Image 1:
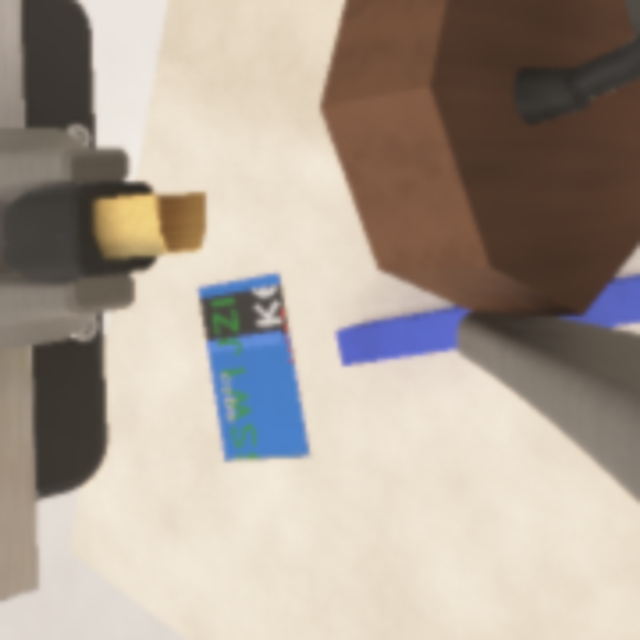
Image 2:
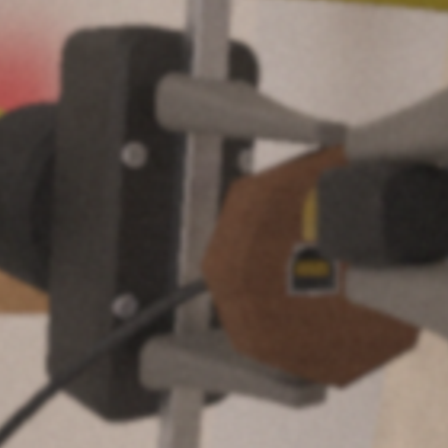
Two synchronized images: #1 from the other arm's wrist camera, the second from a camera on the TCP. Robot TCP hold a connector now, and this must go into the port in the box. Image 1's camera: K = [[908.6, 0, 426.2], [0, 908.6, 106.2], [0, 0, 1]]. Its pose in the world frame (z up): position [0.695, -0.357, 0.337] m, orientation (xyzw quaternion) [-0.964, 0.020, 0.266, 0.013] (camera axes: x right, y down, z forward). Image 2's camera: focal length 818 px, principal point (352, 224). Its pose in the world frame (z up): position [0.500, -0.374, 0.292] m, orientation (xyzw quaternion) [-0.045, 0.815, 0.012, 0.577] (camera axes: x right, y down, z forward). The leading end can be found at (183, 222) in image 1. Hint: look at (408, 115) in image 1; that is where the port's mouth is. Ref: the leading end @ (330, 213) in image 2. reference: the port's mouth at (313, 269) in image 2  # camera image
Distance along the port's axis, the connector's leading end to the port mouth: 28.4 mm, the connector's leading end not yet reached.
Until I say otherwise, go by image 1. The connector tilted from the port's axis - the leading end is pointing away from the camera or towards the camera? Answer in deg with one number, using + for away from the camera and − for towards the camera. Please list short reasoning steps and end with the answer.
Leading end at (183, 222)
30 mm back along its center line: (37, 234)
If it were straight, that would be at (54, 233)
The difference has a component of 18.2 px towards the camera
At about 6.77 px/mm, that's 18.2 / 6.77 = 2.7 mm
Its rear end leans asin(2.7 / 30) = 5° that way, so its leading end points away from the camera
Answer: 5
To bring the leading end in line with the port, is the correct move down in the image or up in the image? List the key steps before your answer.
Leading end at (183, 222), port at (408, 115)
Gap along the axis ≈ 28.4 mm
Pushed straight in, it lands at (352, 209)
Its miss has a component of 85.9 px down in the image
Scale that way ≈ 9.28 px/mm
Offset = 85.9 / 9.28 = 9.3 mm
Answer: Up
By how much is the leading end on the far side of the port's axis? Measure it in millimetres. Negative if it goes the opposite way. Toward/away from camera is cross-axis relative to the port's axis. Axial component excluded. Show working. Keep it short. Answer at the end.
Image 1: leading end at (183, 222), port at (408, 115)
Image 2: leading end at (330, 213), port at (313, 269)
Let g be the gap along the axis, d the offset away from image 1's camera, and s the offset downward in image 1
s ≈ 9.3 mm
In image 1 it looks 29.2 mm out along the axis: 0.77 g - 0.63 d + 0.04 s = 29.2
In image 2 it looks 1.2 mm out along the axis: 0.42 g + 0.9 d - 0.08 s = 1.2
Solving: g = 28.4 mm, d = -11.1 mm
Answer: -11.1
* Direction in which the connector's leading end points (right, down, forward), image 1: [0.83, -0.12, -0.54]
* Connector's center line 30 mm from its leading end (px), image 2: (425, 214)
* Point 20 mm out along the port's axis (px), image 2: (365, 276)
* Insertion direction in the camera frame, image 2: [-0.46, -0.01, 0.89]
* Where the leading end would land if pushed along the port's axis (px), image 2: (259, 213)
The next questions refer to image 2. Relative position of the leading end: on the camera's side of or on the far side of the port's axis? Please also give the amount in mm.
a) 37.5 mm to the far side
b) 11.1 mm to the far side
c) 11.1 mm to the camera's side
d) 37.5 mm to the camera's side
c
